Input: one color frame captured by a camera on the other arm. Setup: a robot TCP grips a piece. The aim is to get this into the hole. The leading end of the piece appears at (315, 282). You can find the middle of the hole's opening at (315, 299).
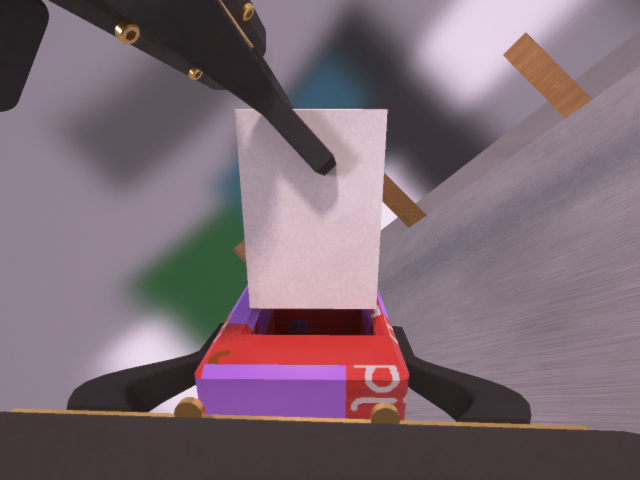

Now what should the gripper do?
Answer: It's lined up and straight, so push it straight in.
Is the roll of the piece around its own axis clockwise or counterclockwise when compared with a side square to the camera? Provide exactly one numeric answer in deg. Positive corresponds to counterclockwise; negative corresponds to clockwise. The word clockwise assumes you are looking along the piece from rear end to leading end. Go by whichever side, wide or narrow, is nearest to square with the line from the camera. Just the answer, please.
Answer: -2.4
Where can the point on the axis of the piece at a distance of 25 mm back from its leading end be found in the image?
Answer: (314, 207)
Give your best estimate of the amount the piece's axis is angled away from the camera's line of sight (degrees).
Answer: 65.0
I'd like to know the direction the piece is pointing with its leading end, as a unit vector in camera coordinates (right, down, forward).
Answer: [0.00, 0.96, 0.28]
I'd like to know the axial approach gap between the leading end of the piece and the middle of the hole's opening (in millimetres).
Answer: 6.6
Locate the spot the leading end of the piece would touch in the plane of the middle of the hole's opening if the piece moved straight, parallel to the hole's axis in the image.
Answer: (315, 299)
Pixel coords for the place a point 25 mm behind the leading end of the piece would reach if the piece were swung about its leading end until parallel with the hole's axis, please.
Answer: (314, 207)
